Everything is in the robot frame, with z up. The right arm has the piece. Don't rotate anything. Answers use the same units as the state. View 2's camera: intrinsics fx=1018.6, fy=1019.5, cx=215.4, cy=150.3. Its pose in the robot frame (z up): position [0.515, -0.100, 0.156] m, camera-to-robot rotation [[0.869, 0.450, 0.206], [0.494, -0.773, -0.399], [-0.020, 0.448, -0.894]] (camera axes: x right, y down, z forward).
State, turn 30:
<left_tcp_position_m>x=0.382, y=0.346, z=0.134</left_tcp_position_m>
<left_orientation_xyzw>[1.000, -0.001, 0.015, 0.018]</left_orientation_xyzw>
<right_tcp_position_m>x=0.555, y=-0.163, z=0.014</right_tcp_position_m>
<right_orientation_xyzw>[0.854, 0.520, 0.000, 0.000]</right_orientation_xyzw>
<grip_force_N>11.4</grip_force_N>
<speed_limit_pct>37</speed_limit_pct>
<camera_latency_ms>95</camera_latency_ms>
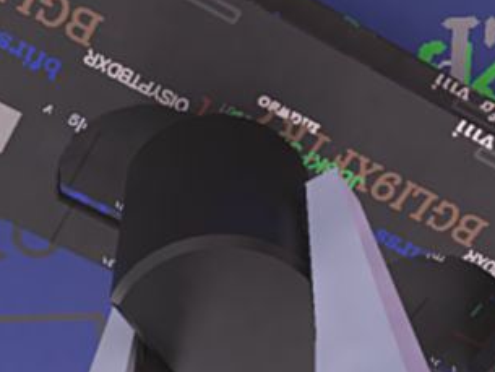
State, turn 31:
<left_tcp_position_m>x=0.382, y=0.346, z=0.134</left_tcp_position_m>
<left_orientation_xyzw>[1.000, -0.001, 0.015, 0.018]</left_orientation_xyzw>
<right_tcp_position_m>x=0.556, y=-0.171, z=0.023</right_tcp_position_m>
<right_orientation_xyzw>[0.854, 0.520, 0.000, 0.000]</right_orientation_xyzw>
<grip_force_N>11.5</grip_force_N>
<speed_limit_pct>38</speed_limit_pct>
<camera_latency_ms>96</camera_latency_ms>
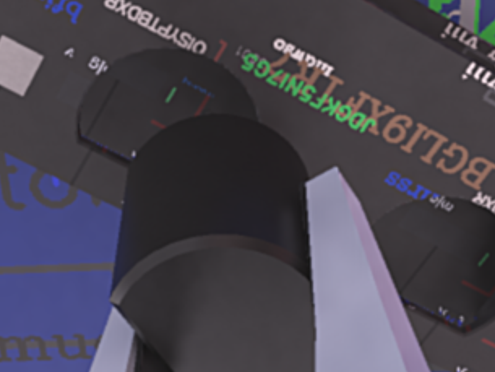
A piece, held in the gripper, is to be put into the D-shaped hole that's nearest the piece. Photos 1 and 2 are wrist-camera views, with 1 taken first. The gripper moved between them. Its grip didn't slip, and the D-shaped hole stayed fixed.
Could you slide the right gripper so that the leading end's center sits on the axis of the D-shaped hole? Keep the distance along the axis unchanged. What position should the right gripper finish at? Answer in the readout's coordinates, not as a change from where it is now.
x=0.545, y=-0.170, z=0.023
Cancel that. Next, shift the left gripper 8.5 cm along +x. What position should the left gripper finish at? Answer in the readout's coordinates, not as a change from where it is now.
x=0.467, y=0.346, z=0.134
